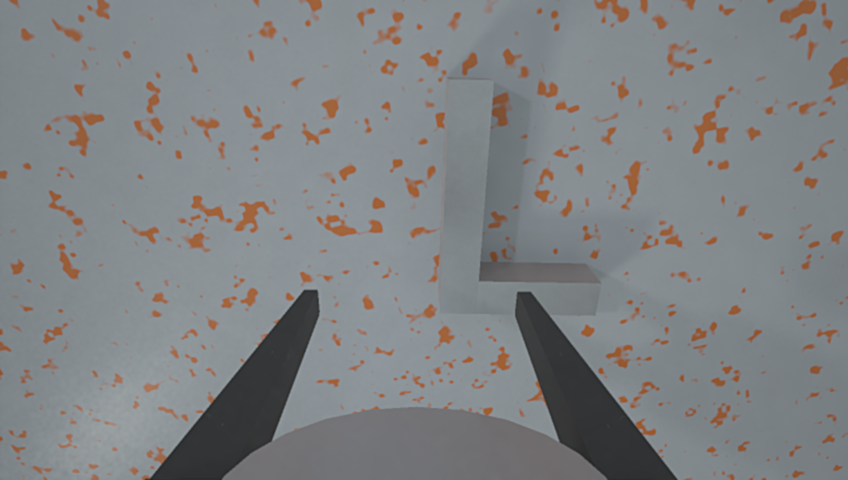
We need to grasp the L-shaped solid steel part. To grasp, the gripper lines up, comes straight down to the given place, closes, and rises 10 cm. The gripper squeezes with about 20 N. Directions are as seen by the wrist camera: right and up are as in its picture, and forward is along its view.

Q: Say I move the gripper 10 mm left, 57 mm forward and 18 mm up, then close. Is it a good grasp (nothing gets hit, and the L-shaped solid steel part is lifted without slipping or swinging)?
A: No.
